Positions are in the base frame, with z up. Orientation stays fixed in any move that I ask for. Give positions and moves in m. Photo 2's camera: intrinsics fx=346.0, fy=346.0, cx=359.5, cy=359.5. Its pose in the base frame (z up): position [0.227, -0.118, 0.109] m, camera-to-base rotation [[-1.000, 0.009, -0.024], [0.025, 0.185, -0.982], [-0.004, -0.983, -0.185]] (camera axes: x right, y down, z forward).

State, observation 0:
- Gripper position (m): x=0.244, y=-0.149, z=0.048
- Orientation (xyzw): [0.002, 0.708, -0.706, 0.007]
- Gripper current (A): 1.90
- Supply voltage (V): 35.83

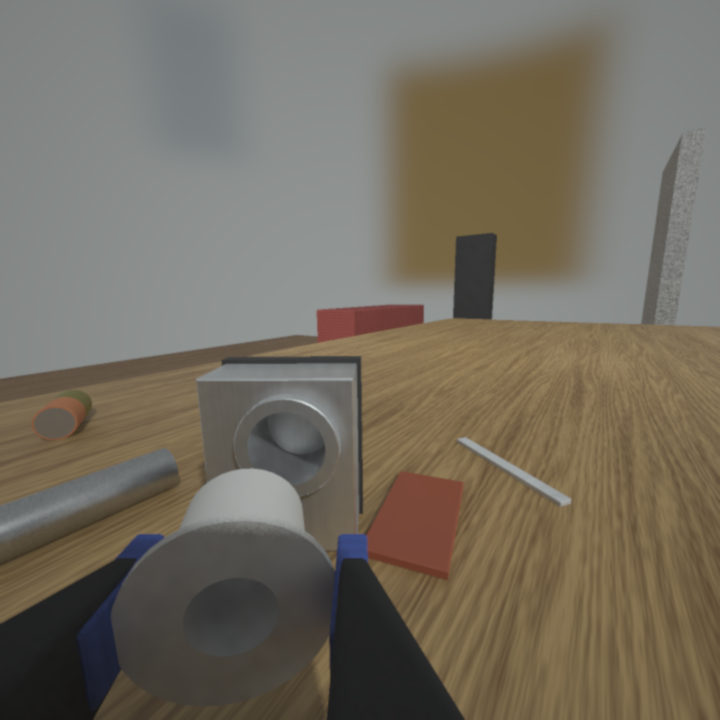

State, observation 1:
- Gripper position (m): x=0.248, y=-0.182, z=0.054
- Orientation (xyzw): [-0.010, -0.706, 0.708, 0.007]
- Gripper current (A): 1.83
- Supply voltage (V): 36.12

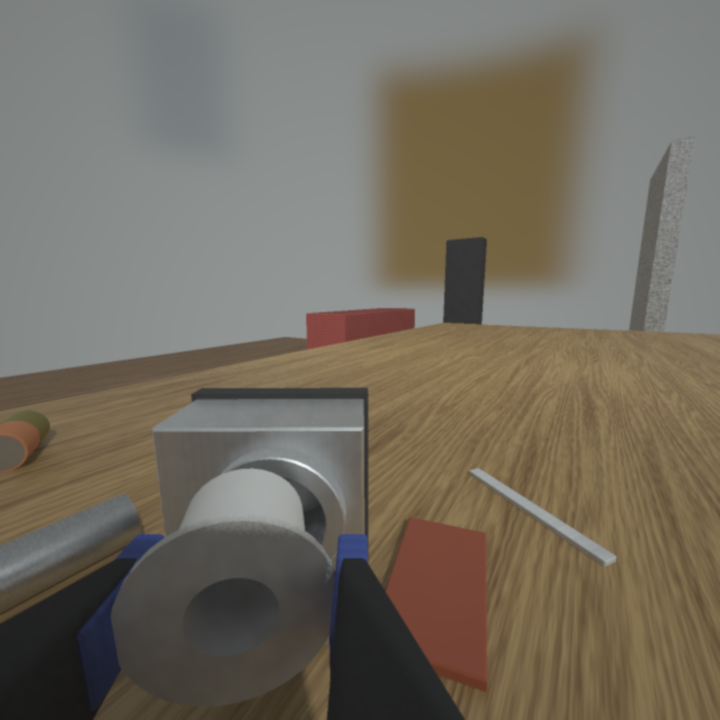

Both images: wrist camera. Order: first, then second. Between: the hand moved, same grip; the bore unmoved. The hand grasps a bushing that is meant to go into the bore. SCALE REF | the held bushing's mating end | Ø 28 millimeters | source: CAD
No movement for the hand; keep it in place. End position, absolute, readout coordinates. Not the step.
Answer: x=0.248, y=-0.182, z=0.054
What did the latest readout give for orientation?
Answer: [-0.010, -0.706, 0.708, 0.007]
